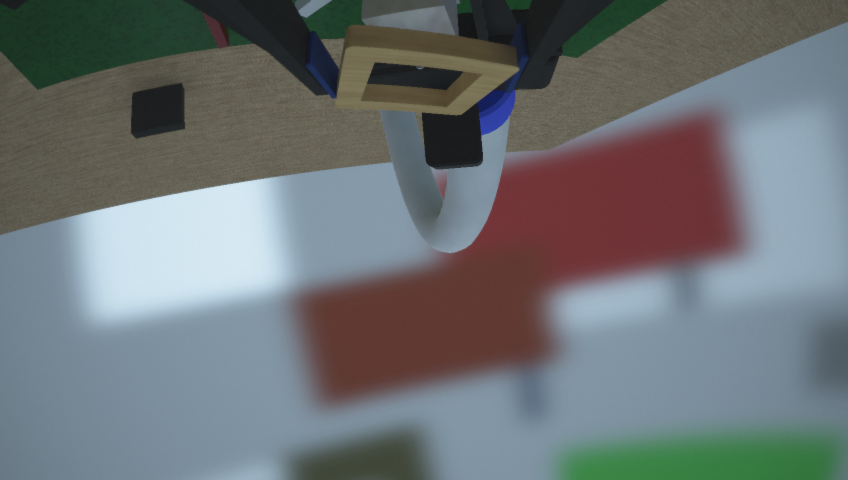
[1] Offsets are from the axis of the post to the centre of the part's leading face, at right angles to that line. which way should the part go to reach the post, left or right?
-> left
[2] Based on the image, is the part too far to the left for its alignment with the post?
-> No
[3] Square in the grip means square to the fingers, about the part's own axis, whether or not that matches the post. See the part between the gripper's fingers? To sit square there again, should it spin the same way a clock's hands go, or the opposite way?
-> It should spin the opposite way to a clock's hands, by 19°.
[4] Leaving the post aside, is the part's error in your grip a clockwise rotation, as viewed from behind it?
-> Yes
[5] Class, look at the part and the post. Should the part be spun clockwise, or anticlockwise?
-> anticlockwise
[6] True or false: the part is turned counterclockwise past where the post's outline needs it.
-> False
